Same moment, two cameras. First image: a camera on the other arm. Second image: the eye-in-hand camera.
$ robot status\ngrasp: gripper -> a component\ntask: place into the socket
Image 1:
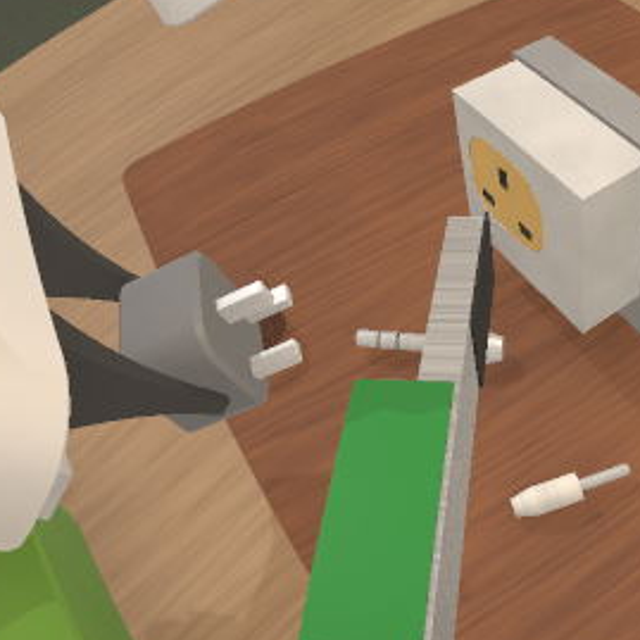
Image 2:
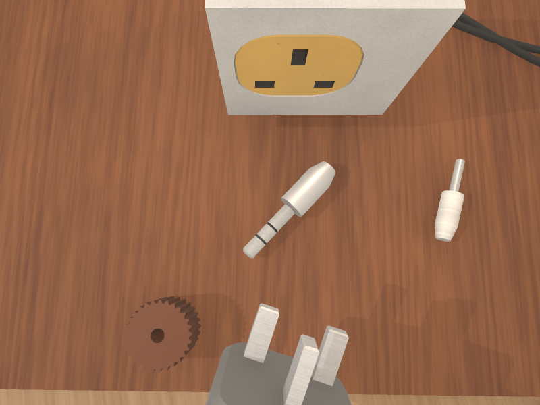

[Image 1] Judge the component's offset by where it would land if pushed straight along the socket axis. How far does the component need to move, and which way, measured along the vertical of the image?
4.8 mm toward the bottom

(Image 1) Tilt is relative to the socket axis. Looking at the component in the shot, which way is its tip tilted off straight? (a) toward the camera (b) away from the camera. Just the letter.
a

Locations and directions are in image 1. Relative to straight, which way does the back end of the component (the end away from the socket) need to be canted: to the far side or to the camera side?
Camera side

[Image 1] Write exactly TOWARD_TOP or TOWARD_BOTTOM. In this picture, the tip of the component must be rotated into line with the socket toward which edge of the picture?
TOWARD_TOP

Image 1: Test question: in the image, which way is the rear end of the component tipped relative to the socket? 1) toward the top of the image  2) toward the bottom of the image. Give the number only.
1

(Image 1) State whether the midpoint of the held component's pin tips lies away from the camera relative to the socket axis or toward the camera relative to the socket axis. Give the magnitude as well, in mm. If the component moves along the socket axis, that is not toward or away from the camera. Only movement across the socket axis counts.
toward, 5.4 mm
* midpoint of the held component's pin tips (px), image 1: (279, 305)
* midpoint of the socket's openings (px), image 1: (504, 194)
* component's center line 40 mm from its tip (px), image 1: (172, 353)
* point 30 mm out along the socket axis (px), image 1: (430, 236)
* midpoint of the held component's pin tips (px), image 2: (307, 330)
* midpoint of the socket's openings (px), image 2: (296, 70)
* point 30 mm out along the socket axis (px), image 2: (299, 153)
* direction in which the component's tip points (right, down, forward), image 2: [0.31, -0.95, -0.02]
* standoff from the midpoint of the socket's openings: 84.1 mm
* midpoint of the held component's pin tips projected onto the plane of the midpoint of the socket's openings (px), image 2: (299, 57)
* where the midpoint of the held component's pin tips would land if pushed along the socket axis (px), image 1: (503, 179)

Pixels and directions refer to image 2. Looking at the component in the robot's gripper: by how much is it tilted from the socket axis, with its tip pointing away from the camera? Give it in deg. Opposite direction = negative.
-10

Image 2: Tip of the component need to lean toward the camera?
No

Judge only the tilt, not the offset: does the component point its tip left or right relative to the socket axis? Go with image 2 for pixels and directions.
right
